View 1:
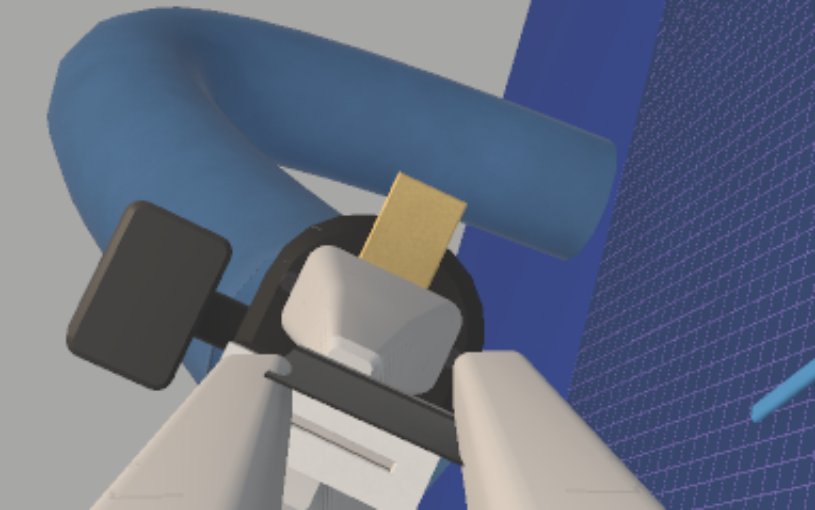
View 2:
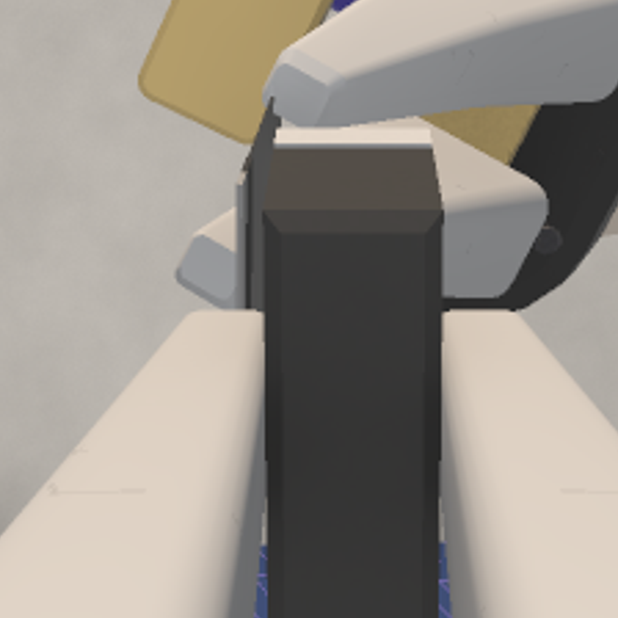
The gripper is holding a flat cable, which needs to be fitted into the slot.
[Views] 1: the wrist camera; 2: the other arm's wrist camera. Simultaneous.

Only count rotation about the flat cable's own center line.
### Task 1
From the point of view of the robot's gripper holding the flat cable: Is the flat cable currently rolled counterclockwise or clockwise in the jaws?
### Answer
Clockwise
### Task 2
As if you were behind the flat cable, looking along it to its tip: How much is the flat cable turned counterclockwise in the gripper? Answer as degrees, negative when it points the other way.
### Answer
-24.8
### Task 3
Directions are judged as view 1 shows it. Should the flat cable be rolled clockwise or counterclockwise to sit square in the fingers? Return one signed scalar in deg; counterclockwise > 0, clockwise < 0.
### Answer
24.8
